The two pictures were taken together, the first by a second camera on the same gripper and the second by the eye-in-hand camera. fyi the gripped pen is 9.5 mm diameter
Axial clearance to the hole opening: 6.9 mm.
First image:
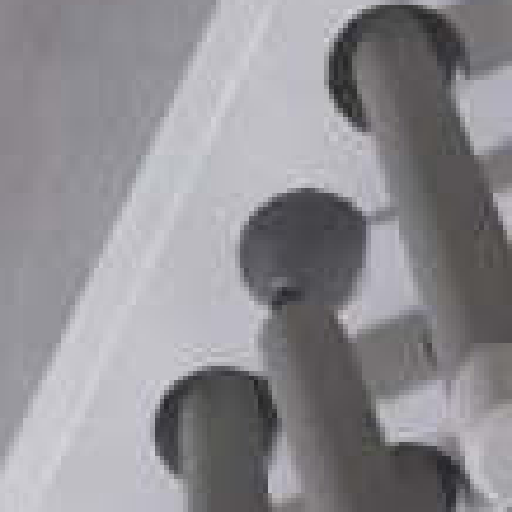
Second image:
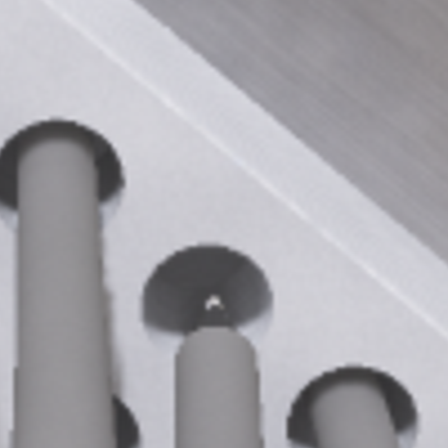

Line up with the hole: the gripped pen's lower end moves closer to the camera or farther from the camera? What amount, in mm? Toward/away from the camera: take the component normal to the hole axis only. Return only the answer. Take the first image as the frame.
0 mm

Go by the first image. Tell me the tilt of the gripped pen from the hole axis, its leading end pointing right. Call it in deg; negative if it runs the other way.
-4

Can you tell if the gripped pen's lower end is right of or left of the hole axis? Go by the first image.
Left

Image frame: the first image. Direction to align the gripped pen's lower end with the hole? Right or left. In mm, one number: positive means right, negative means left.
3

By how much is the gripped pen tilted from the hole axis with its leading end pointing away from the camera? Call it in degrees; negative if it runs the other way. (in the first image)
-3

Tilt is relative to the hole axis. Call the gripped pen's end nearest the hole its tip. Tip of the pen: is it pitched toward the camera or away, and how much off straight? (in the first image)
Toward, 3°

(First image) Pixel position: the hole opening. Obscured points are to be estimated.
(307, 254)

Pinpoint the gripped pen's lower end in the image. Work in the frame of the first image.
(281, 280)

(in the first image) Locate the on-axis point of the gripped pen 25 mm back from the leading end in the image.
(312, 371)

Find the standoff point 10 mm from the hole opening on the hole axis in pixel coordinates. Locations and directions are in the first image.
(312, 285)

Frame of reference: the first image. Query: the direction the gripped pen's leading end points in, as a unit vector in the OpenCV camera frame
[-0.08, -0.36, 0.93]

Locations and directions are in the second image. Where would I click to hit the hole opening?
(206, 306)

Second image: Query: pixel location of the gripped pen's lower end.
(214, 300)

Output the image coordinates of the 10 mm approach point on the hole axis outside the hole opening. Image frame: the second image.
(212, 337)

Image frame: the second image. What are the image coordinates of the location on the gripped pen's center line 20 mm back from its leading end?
(216, 375)

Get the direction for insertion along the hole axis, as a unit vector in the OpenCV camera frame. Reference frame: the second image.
[0.05, -0.34, 0.94]

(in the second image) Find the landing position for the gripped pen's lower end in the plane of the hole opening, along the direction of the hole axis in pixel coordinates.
(210, 280)

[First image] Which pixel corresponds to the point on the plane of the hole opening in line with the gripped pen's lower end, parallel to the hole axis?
(277, 260)

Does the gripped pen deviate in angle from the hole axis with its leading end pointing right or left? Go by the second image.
Right

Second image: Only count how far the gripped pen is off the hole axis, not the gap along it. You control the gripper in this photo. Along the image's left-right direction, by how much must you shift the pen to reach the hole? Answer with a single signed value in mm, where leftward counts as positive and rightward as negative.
+1 mm
